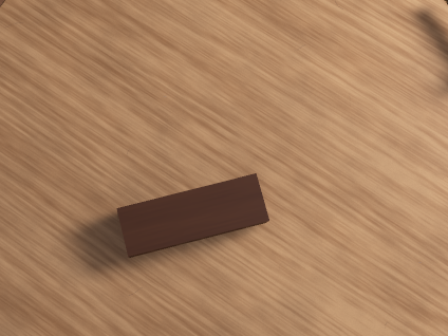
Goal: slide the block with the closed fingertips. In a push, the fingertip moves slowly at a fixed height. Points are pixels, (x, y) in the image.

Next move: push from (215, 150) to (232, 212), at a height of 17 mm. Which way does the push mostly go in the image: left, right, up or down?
down

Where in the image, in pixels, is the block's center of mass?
(192, 215)

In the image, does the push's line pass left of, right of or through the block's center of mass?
Right of it

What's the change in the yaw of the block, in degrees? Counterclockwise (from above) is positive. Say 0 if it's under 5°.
-30
